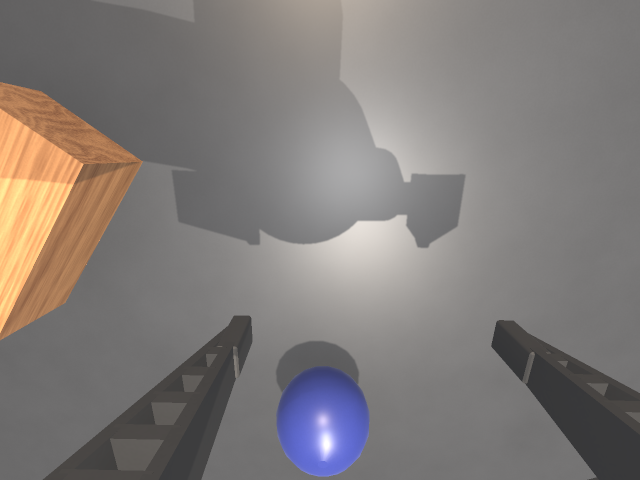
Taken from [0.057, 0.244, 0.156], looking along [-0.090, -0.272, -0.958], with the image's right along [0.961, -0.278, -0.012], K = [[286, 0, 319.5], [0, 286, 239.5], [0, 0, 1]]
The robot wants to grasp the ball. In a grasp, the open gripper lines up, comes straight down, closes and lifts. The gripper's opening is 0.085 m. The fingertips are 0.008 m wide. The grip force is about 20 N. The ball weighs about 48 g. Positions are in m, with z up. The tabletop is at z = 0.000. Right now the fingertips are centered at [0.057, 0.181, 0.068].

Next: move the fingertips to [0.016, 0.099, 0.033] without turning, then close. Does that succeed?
Yes
